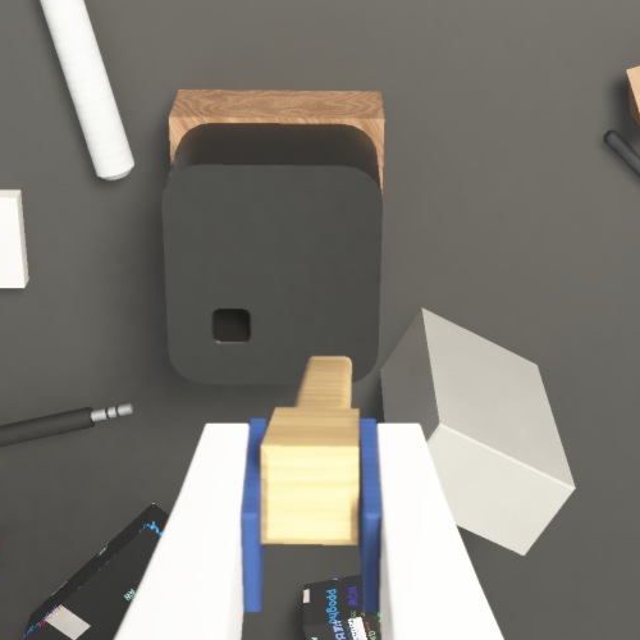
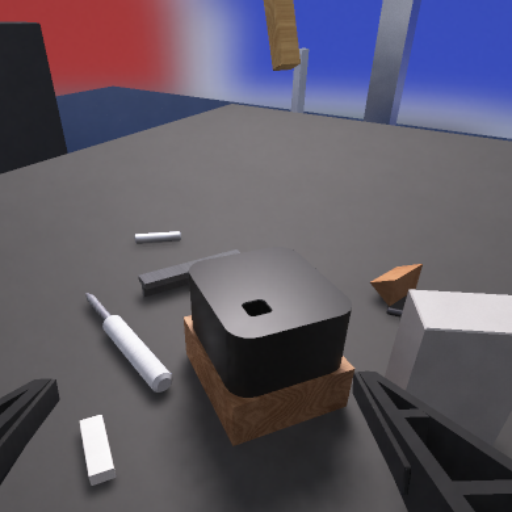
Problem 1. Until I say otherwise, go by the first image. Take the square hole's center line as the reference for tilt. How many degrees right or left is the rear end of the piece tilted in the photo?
4° left.

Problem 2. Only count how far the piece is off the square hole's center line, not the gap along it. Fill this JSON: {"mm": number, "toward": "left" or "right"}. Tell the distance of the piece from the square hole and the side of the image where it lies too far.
{"mm": 23, "toward": "right"}

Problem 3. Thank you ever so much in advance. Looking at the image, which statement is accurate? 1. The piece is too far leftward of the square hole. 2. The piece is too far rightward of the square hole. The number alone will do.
2

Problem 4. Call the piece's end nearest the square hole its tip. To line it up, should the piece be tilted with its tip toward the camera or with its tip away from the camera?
Tilt it 22° with its tip toward the camera.

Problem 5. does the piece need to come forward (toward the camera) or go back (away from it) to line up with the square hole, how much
back, 37 mm

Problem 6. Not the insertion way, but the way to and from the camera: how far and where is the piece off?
37 mm too close to the camera

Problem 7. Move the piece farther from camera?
Yes
